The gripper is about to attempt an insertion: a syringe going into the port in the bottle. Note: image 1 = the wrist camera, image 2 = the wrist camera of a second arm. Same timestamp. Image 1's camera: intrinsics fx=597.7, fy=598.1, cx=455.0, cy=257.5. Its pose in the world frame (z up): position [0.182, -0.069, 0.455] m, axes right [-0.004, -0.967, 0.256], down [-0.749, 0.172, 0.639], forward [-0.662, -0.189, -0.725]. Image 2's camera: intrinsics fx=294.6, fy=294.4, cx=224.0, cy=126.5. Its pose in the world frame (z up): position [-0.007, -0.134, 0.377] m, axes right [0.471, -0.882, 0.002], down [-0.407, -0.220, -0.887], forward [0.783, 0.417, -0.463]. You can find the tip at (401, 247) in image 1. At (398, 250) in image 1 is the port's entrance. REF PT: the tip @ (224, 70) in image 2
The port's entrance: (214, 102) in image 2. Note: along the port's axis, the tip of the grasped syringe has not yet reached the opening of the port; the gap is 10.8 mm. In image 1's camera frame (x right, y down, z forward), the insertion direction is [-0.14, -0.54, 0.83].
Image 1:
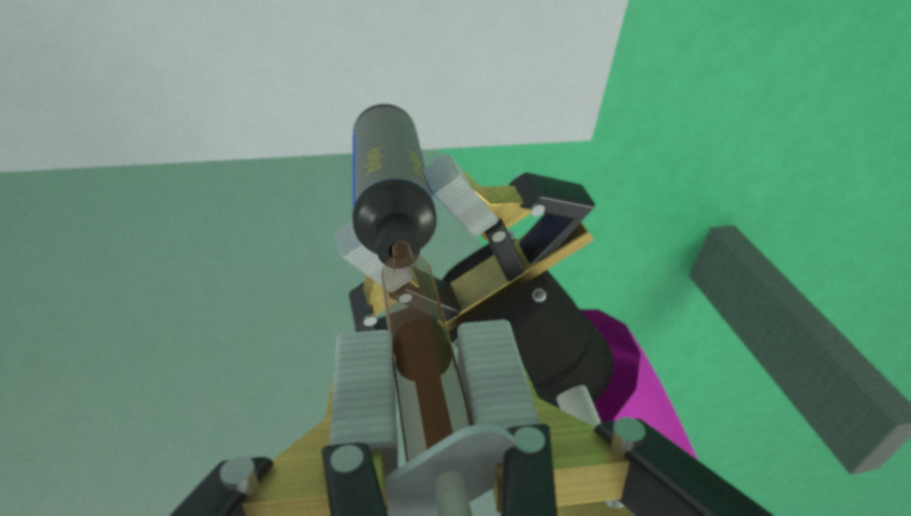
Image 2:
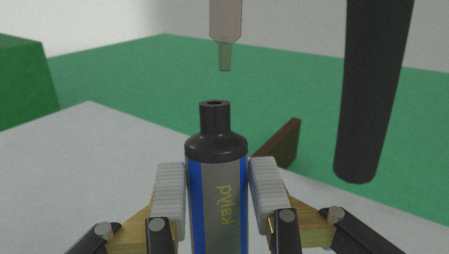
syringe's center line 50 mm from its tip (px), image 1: (430, 393)
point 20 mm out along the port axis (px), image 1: (404, 295)
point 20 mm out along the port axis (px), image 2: (212, 45)
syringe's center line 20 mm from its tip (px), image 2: (225, 13)
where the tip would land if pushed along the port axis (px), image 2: (225, 99)
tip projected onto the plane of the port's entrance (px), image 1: (398, 225)

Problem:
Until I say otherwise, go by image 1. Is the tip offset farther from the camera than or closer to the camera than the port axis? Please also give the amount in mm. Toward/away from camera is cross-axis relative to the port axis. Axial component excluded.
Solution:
closer, 8 mm

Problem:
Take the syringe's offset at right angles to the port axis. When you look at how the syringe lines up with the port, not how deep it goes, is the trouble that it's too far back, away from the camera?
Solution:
No

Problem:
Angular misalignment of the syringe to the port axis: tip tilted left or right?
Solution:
left

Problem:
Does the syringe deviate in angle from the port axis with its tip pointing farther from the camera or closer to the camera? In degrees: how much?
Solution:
farther, 1.2°
